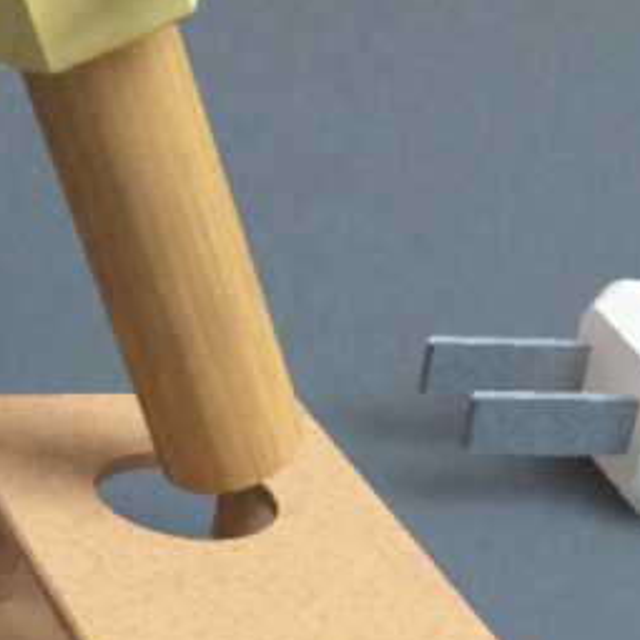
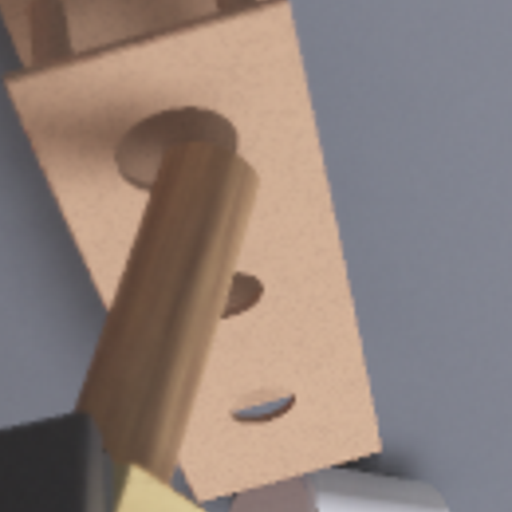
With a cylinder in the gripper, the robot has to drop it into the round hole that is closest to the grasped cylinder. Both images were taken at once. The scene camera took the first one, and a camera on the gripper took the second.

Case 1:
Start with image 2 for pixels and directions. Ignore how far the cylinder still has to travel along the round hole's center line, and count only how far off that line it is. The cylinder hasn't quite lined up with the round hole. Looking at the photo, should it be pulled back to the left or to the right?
It should be pulled back to the left.

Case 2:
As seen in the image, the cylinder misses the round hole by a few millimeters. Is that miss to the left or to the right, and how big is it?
To the right, 3 mm

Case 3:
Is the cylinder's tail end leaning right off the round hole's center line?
No

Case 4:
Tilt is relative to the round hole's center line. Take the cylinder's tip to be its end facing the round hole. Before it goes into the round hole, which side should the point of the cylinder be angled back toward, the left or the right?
It should be angled back toward the left.

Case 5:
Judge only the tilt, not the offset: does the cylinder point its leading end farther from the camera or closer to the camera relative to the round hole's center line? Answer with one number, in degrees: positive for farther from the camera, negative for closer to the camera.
-2

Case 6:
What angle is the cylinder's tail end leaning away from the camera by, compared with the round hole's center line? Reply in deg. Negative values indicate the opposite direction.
2
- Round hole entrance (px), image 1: x=186, y=495
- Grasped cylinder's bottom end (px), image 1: x=232, y=446
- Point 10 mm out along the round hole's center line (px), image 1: x=204, y=389
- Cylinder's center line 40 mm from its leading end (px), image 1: x=96, y=43
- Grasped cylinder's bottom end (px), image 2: x=210, y=173
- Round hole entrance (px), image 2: x=177, y=151
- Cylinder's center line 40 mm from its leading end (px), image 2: x=116, y=460
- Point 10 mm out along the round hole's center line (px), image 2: x=192, y=211
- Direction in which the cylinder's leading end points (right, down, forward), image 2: [0.29, -0.70, 0.66]
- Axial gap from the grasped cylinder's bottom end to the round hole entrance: 5 mm
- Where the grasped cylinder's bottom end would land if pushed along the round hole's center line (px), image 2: x=203, y=146
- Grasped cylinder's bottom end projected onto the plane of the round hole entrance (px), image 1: x=223, y=496

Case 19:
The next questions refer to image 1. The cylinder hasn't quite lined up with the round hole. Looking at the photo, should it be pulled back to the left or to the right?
It should be pulled back to the left.
